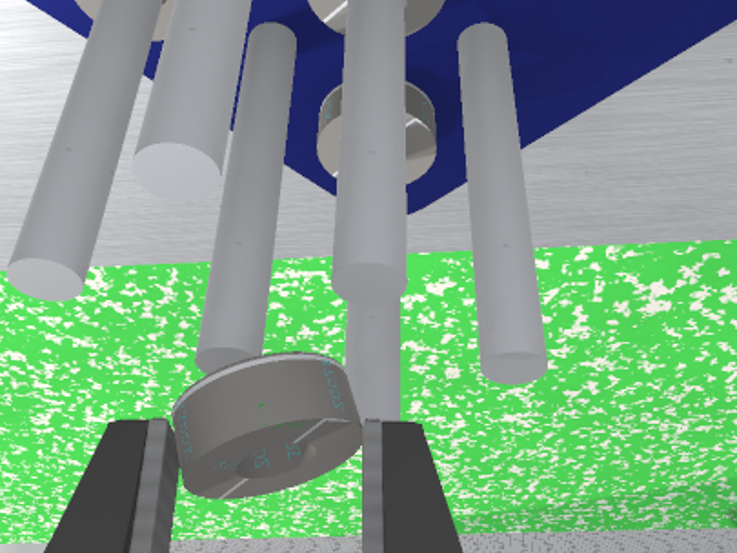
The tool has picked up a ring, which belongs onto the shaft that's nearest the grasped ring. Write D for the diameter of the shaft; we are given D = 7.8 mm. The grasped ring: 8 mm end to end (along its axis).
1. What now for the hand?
Swing the ring's back end 18 deg left, pivoting on its leading end. Move the ring 0.0041 m left and 0.0012 m to the far side. Then guide it straight on.
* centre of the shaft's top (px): [227, 364]
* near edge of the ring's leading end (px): [267, 352]
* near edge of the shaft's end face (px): [229, 347]
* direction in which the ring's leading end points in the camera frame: [-0.28, -0.79, 0.55]
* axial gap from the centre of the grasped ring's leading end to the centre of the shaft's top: 0.0042 m
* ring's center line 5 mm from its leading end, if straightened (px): [255, 436]
